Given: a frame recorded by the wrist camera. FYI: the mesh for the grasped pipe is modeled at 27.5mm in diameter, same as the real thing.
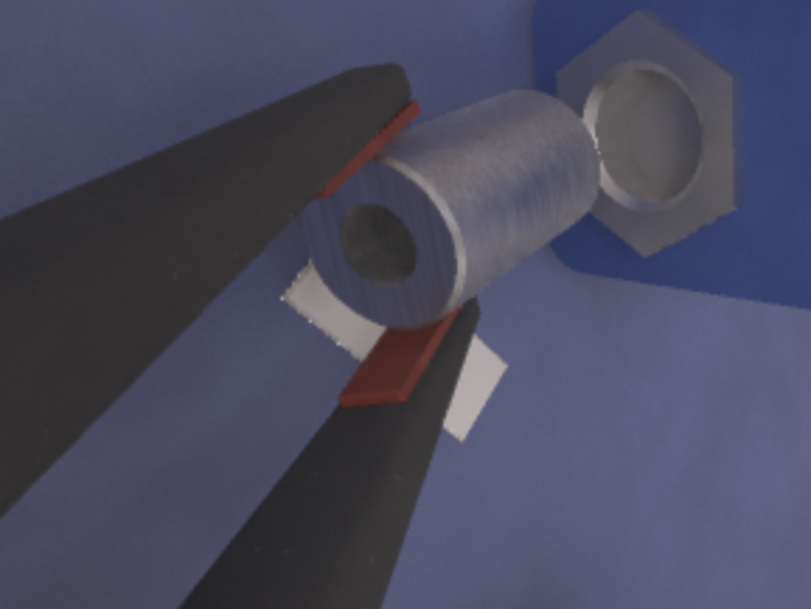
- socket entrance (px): (641, 137)
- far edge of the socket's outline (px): (590, 146)
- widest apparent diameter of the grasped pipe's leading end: 148 px
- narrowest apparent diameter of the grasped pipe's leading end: 122 px
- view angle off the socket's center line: 37.1°
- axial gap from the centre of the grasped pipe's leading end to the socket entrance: 26.1 mm
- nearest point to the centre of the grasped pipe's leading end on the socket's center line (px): (556, 151)
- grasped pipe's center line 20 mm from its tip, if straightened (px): (452, 175)
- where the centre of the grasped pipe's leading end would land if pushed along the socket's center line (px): (619, 147)

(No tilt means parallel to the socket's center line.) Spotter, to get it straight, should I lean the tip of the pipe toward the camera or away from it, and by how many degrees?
Toward the camera, 12.0°

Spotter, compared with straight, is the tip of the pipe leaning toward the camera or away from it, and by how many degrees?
Away from the camera, 12.0°

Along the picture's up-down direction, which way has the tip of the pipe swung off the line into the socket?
Upward

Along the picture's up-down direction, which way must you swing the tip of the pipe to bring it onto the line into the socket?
Downward

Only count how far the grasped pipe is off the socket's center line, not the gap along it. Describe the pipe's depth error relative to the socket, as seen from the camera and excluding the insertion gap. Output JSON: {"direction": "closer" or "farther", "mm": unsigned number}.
{"direction": "farther", "mm": 6.2}
